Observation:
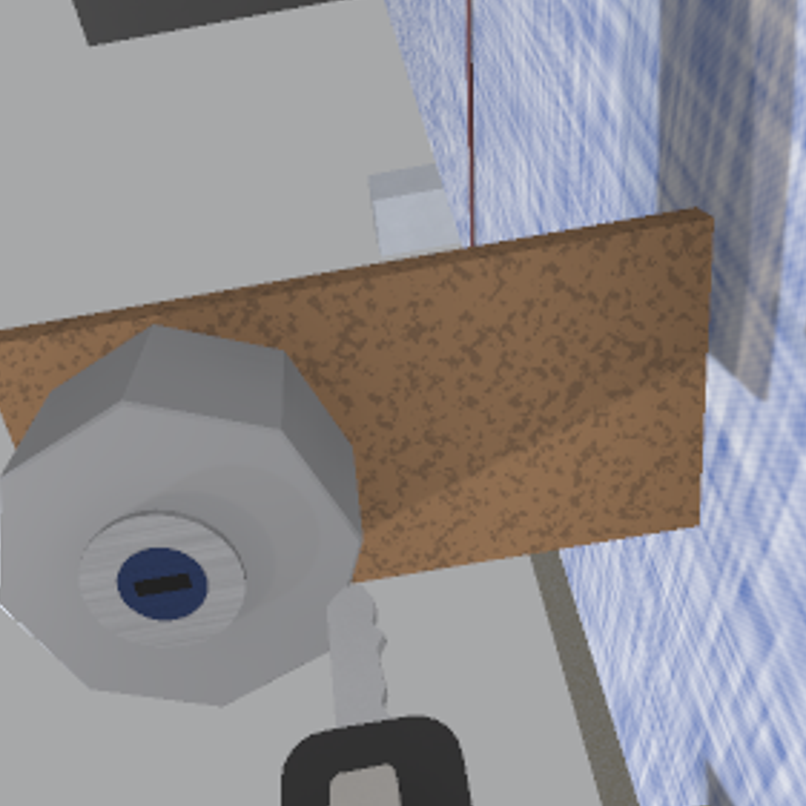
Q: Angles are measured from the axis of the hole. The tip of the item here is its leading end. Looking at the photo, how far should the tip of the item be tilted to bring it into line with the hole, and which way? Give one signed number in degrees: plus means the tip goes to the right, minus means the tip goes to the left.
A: 4°
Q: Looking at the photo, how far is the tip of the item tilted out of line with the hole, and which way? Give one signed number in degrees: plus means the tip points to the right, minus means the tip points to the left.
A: -4°
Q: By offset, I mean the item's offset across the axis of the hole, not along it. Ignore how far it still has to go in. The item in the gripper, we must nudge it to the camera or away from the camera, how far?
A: Away from the camera, 6.1 mm.
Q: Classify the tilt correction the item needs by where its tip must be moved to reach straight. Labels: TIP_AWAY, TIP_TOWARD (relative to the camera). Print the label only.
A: TIP_AWAY
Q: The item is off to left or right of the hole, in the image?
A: Right
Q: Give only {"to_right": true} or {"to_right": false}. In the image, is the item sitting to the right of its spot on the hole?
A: {"to_right": true}
